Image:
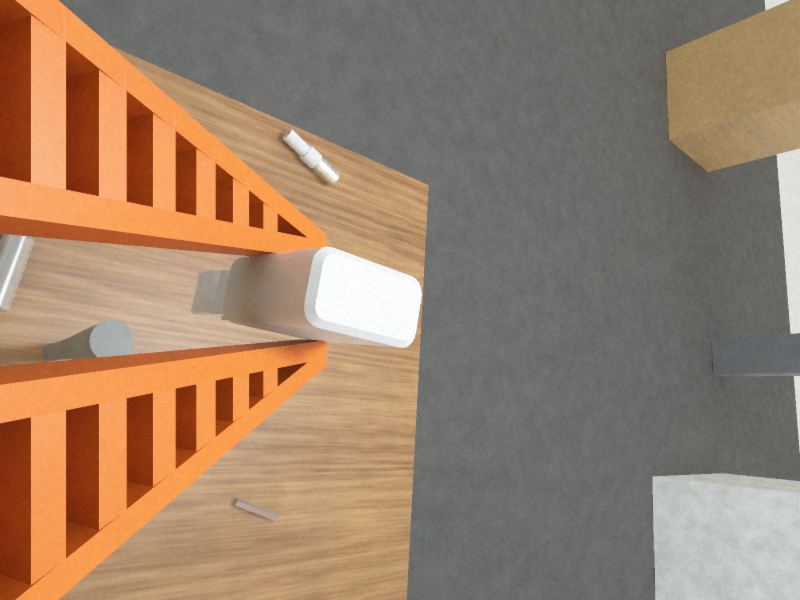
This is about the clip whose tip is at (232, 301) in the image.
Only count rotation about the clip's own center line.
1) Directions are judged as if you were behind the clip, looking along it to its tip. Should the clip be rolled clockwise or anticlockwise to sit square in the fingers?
Anticlockwise

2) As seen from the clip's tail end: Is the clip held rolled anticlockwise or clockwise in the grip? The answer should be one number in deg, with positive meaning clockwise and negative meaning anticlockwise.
13

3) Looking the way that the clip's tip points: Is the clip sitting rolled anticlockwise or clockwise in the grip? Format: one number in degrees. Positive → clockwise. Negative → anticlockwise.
13

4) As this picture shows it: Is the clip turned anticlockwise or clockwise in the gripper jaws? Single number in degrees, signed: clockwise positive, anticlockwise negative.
13
